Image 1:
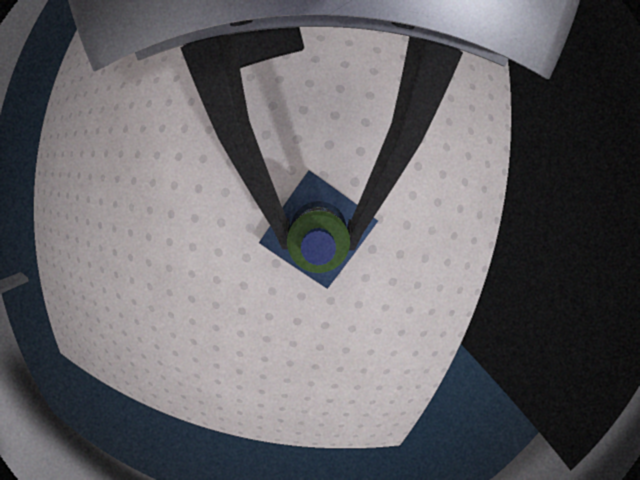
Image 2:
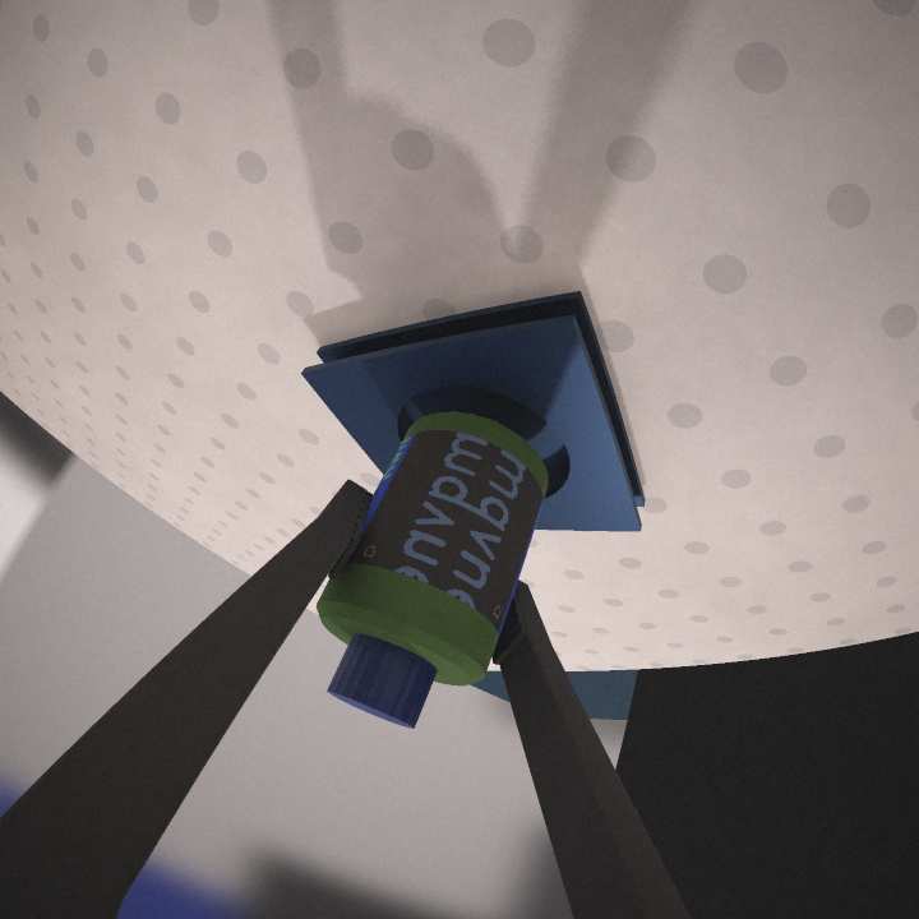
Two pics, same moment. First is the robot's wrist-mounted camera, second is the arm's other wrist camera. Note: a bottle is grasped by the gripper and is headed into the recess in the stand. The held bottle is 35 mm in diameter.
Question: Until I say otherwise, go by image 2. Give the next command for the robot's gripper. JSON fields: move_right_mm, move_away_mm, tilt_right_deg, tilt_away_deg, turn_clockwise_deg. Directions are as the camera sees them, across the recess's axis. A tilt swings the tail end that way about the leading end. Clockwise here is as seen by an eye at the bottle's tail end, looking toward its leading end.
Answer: {"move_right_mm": 0.1, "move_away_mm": -0.4, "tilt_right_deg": 2, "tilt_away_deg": 1, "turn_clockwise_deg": 0}
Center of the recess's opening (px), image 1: (318, 229)
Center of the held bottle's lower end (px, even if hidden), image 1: (318, 230)
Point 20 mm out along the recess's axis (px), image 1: (319, 233)
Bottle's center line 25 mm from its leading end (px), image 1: (318, 236)
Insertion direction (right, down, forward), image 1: [-0.04, -0.19, 0.98]
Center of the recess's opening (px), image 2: (481, 452)
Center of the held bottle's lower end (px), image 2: (477, 459)
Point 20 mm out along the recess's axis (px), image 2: (454, 523)
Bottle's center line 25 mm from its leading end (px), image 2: (439, 549)
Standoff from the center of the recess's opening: 1.9 mm
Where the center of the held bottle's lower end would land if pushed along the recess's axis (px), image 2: (480, 453)
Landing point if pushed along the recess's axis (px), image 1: (318, 230)
